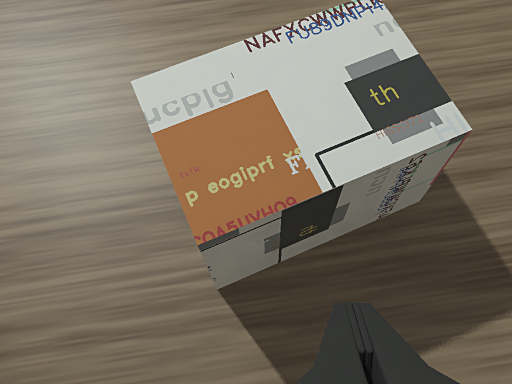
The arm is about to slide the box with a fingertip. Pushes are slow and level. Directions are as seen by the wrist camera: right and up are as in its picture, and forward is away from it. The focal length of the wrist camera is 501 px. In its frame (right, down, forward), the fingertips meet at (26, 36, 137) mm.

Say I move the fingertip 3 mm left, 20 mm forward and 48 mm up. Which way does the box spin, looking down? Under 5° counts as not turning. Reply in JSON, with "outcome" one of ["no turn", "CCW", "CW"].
{"outcome": "CCW"}
